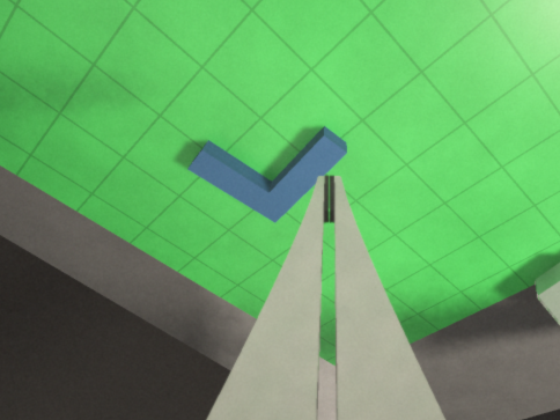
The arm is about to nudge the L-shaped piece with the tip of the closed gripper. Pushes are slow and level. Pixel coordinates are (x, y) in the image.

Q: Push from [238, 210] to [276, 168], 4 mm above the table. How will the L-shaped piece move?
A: It slides along with almost no turn.
